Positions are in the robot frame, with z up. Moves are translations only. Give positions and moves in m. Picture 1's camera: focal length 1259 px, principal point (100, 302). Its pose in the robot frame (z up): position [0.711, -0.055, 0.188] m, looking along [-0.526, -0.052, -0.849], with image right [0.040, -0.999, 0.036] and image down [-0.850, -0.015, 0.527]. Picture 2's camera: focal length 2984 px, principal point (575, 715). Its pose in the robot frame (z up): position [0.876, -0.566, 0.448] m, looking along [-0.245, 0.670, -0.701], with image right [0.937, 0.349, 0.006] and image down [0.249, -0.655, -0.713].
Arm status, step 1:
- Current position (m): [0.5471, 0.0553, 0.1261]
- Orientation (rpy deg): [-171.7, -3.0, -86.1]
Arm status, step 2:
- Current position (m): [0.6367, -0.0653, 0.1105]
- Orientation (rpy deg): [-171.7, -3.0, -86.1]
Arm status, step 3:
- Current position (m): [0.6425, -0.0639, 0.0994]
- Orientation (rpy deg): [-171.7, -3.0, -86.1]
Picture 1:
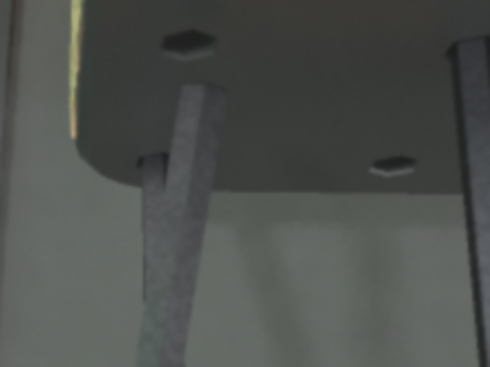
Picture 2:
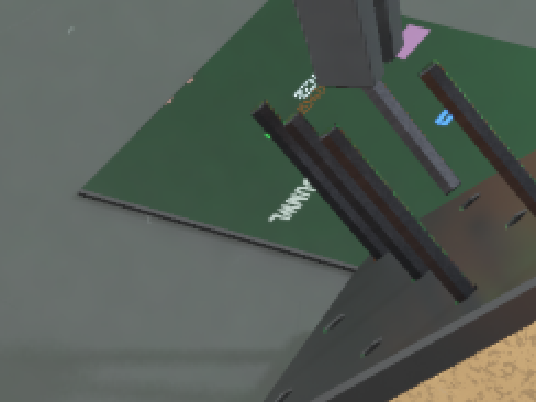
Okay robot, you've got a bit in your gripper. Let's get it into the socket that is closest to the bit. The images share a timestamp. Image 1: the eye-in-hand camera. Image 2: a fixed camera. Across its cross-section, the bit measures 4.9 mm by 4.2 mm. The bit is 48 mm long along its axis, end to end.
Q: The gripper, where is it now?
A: [0.6425, -0.0639, 0.0994]

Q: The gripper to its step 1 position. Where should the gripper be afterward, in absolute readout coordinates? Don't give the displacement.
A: [0.5471, 0.0553, 0.1261]
